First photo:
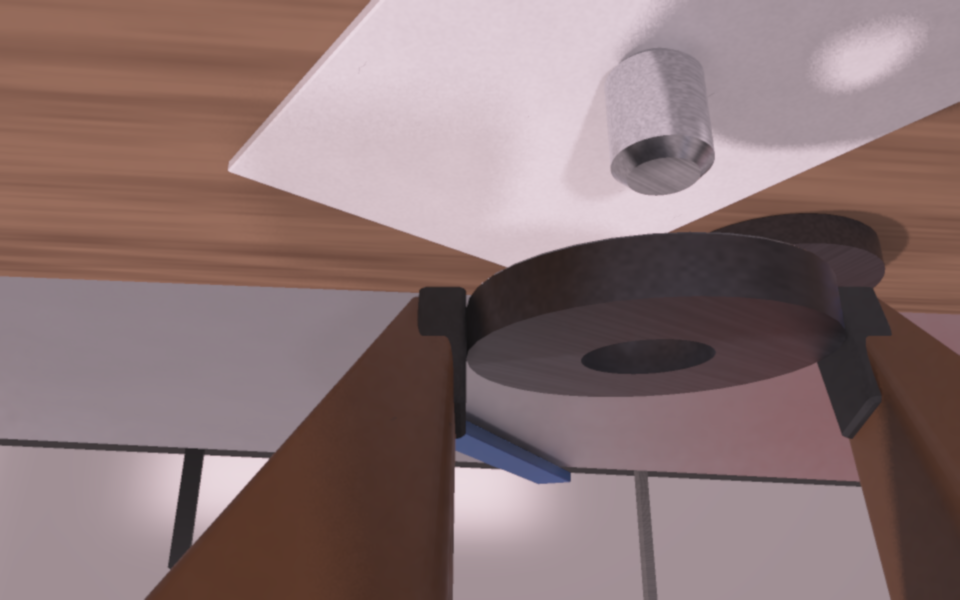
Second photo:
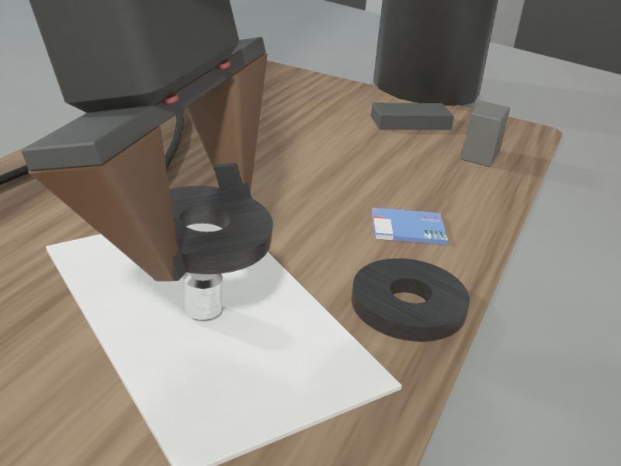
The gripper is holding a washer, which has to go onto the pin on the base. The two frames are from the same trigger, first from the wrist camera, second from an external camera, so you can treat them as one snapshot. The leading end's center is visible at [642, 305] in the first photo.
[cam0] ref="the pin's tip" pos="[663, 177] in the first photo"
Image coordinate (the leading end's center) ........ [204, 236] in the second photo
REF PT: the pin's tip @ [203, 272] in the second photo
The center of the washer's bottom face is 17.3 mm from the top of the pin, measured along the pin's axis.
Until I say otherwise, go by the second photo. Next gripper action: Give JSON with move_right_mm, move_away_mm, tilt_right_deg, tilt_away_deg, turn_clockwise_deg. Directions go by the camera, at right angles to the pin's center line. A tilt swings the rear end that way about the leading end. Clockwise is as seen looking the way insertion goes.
{"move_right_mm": -0.2, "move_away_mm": 4.2, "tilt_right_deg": -2, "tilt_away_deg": 1, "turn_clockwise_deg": 0}

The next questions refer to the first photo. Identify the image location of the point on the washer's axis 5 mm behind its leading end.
[646, 344]

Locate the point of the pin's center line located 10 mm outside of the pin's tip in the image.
[670, 246]

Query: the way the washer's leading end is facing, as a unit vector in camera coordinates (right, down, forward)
[-0.01, -0.94, 0.33]

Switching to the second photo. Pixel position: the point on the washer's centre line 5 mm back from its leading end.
[204, 223]

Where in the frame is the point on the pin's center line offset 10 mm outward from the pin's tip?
[203, 248]

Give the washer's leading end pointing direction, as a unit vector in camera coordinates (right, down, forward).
[-0.13, 0.85, 0.52]

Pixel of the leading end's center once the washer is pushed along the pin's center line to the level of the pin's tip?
[203, 279]

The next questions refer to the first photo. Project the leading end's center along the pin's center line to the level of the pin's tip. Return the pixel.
[632, 185]
